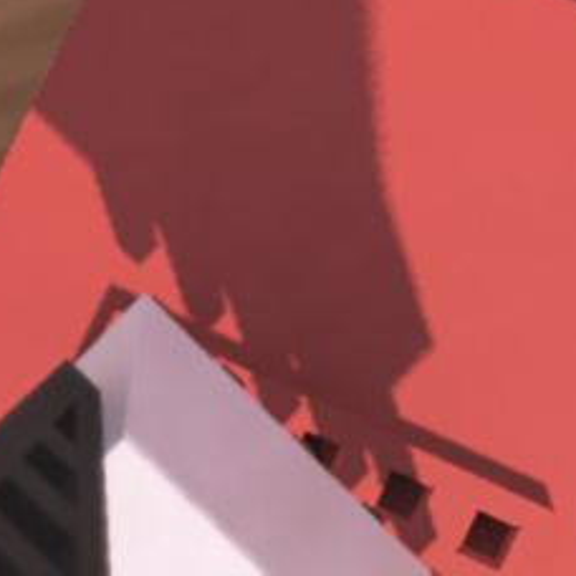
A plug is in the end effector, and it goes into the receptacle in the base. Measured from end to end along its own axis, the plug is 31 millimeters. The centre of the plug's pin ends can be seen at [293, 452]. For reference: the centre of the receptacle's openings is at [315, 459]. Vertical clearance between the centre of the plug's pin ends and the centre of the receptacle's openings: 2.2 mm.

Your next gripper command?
Roll the plug 19.1° anticlockwise, as seen from its back end. Shift the plug 0.0017 m to the right and 0.0019 m further from the camera. Then slide it straight in.
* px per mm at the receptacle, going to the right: 12.1
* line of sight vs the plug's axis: 27.7°
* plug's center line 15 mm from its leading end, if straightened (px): [303, 564]
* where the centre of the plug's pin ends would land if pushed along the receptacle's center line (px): [292, 438]
